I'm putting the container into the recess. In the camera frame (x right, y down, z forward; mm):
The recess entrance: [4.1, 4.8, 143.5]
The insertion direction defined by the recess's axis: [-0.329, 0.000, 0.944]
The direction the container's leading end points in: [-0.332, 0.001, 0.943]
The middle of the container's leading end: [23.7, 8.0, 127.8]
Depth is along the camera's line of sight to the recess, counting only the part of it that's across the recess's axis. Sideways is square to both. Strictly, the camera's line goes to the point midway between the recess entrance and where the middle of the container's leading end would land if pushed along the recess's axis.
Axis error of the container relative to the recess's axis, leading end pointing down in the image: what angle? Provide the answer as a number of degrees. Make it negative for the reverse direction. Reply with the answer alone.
0
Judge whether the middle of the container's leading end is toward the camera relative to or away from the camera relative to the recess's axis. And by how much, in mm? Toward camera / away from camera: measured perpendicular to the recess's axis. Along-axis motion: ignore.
Away, 13.6 mm
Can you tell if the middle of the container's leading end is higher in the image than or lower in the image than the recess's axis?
Lower
